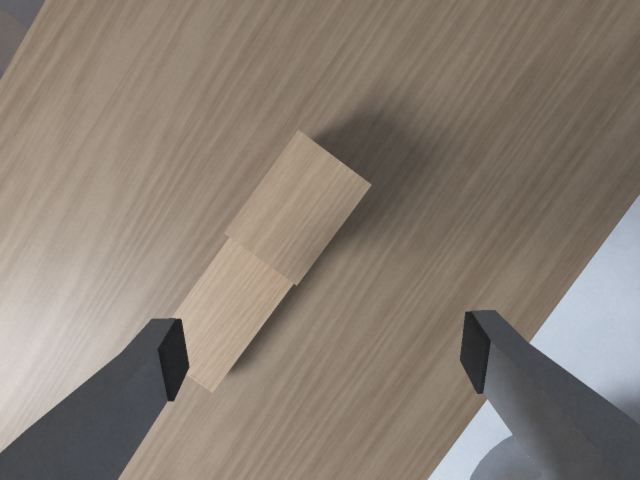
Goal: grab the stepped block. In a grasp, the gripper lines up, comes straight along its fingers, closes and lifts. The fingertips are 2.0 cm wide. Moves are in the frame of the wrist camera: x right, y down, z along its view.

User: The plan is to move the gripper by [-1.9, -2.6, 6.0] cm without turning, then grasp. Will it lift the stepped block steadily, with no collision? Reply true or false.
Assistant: false

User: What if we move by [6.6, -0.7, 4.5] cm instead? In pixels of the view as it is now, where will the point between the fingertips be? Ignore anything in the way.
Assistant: [468, 300]

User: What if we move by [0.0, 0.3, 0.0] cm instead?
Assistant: [323, 347]

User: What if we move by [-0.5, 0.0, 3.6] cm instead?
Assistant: [311, 319]

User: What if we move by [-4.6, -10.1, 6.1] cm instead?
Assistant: [228, 102]

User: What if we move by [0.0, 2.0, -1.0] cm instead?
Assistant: [324, 409]

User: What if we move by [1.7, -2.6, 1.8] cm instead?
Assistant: [366, 261]

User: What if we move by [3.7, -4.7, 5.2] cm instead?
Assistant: [401, 211]

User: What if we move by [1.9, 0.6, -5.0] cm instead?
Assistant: [411, 423]
